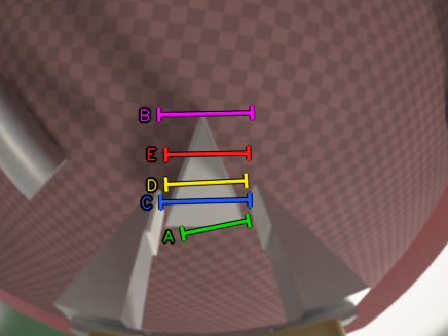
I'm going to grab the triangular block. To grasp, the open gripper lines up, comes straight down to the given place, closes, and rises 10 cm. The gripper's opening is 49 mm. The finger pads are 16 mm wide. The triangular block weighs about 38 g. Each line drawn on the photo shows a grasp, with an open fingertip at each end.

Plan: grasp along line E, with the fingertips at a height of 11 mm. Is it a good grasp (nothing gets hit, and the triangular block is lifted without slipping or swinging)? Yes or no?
Yes
